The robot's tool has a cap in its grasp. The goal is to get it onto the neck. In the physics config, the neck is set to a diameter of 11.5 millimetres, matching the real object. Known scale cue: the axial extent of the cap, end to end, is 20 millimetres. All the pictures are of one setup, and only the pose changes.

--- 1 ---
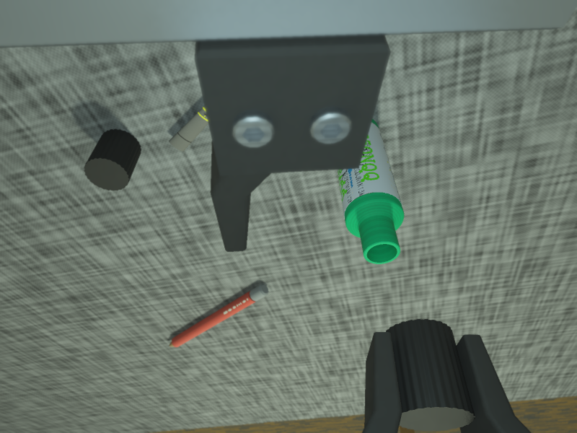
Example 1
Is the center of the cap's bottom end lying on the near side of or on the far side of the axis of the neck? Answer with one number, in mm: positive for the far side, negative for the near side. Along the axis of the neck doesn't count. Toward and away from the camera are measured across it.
-2.0
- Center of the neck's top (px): (381, 253)

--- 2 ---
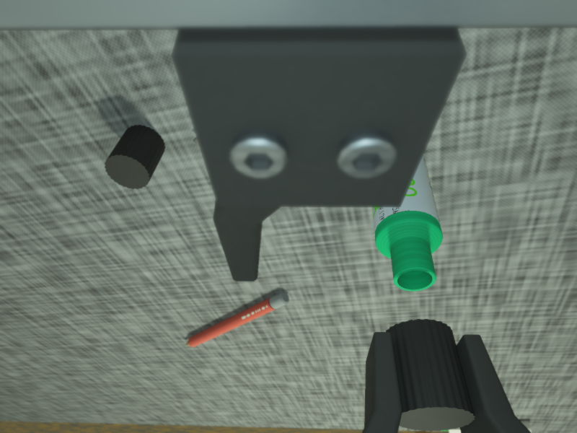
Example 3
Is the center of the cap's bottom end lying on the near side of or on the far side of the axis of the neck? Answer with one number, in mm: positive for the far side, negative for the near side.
1.6
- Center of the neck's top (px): (414, 280)

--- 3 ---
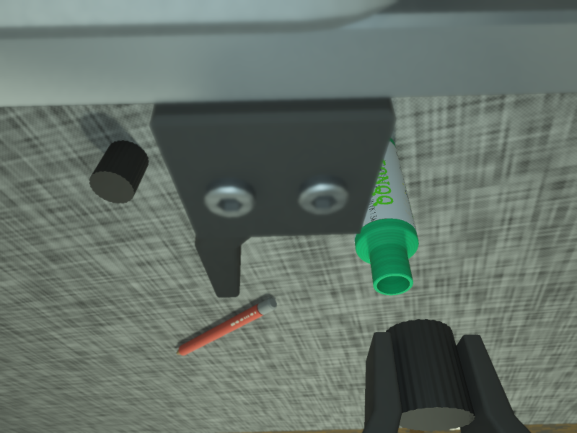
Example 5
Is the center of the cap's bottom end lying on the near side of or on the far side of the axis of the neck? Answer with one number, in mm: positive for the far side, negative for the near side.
-2.2
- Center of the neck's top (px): (393, 285)

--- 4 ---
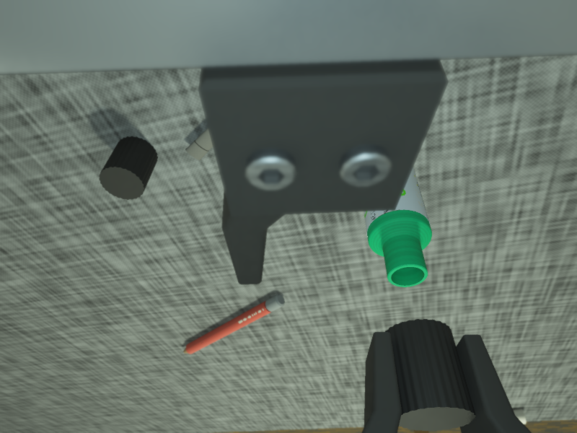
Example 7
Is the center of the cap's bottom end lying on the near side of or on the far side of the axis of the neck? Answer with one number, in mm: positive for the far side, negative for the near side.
-1.4
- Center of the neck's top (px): (407, 276)

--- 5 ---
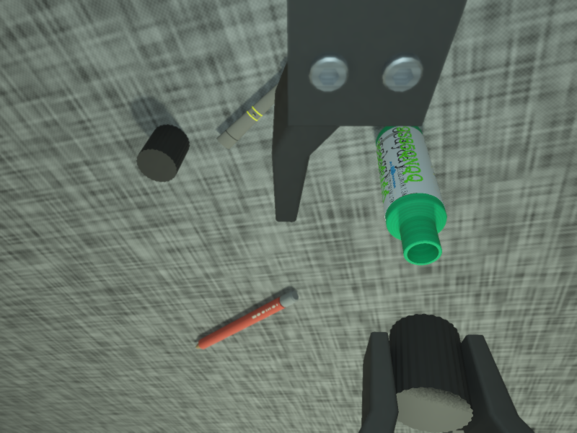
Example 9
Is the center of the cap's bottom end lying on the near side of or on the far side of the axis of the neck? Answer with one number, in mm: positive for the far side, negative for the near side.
-1.5
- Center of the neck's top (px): (422, 253)

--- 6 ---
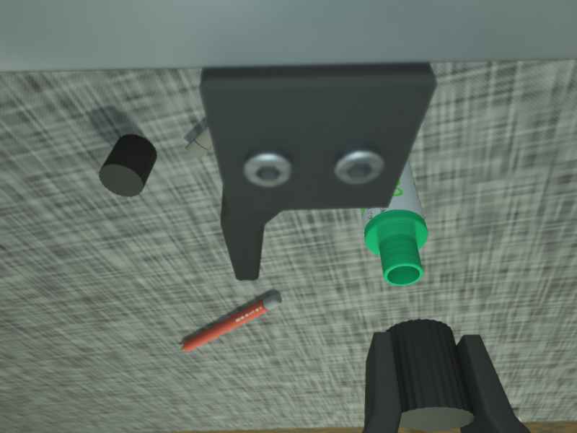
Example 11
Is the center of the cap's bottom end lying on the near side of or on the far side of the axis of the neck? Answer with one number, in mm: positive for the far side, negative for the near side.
-2.0
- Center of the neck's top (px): (403, 275)

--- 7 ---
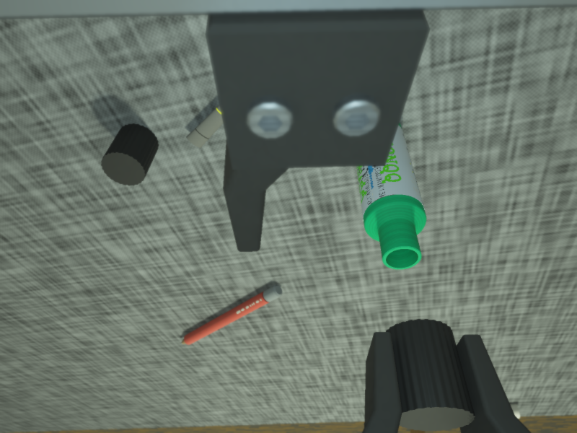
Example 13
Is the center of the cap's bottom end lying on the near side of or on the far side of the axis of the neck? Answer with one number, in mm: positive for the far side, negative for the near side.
0.0
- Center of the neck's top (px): (401, 258)
